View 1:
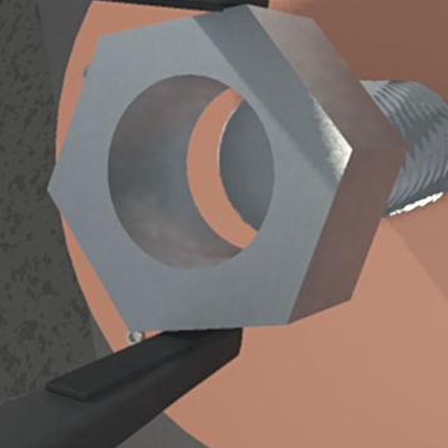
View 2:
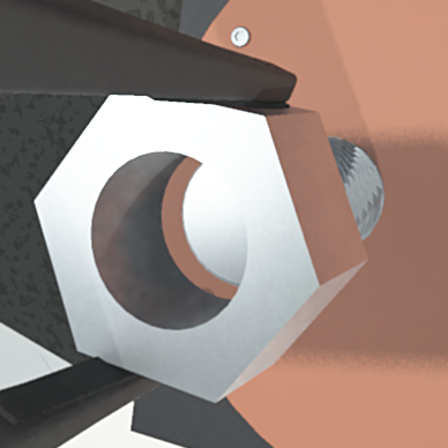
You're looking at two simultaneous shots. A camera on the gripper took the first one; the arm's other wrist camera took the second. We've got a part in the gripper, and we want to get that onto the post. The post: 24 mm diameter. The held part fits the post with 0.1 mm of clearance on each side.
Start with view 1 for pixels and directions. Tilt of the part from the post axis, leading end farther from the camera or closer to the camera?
Farther
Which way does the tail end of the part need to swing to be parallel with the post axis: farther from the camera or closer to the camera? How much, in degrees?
Farther, 3 degrees
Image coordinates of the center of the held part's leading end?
(260, 165)
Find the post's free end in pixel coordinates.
(281, 162)
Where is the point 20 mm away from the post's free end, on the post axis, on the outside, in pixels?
(209, 173)
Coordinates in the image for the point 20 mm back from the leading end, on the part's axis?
(188, 171)
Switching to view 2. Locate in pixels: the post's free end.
(245, 216)
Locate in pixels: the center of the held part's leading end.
(230, 220)
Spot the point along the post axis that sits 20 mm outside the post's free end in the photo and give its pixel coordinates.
(195, 230)
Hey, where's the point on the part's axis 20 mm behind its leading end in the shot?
(167, 239)
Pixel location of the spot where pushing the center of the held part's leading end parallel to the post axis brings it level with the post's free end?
(245, 216)
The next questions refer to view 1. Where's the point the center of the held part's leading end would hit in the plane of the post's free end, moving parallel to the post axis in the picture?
(281, 162)
